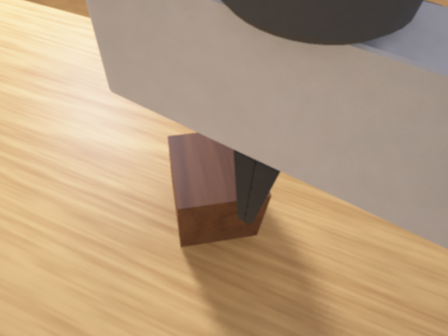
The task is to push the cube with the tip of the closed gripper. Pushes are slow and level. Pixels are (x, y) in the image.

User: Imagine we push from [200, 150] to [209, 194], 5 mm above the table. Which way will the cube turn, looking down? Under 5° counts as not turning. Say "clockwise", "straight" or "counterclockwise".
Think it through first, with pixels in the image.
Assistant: In the image, it goes mostly down.
The center of mass is at [213, 187]. Projected to the push's height, it's at [212, 203].
The push's line passes through the center of mass.
Pushing down, through the center of mass, slides it with almost no turn.
Answer: straight
